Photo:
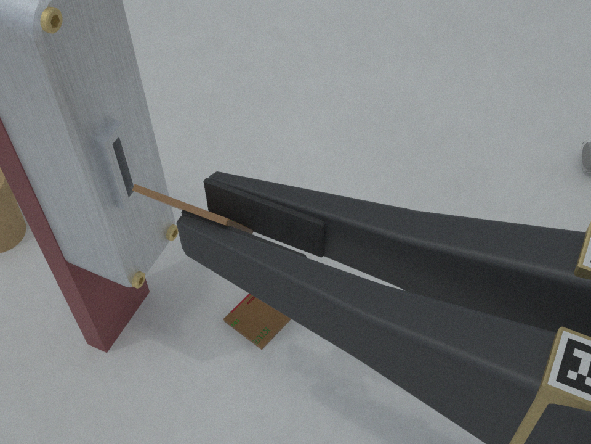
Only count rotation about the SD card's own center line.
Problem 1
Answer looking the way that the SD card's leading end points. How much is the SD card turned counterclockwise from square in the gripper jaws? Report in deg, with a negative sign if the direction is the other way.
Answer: 32
